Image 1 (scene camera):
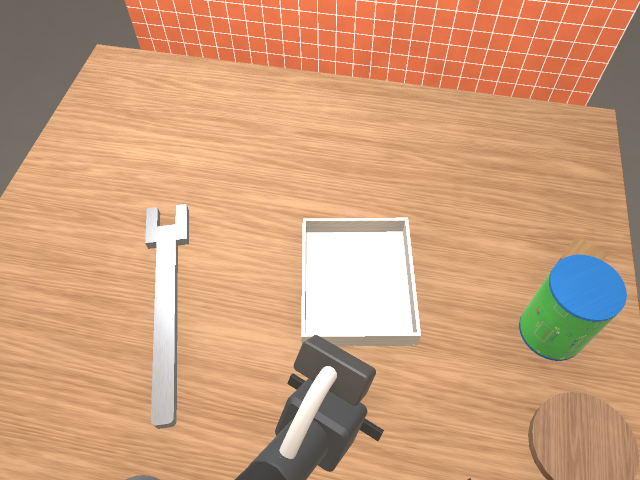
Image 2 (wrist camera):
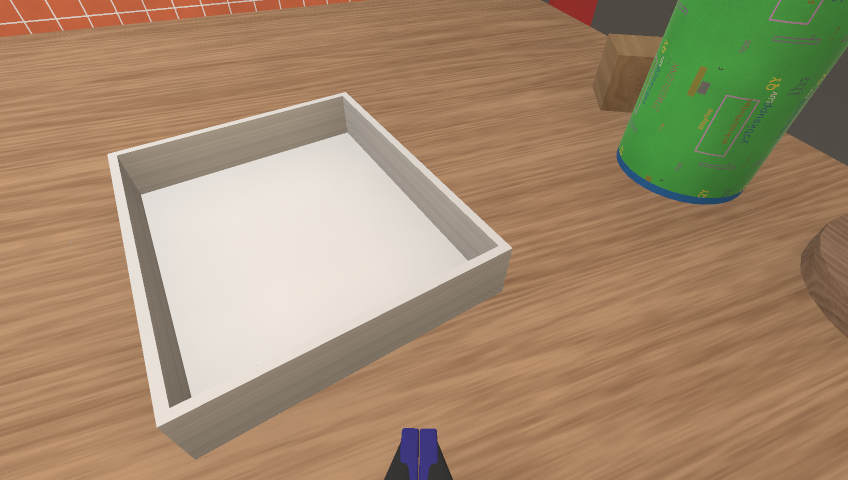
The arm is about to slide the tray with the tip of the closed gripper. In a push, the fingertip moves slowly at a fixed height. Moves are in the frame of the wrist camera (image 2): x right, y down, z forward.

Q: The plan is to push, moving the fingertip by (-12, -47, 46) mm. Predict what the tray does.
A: It slides, and turns counterclockwise by about 10° (seen from above).

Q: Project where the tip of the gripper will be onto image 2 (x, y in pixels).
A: (394, 285)

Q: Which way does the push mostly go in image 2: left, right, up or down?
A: up
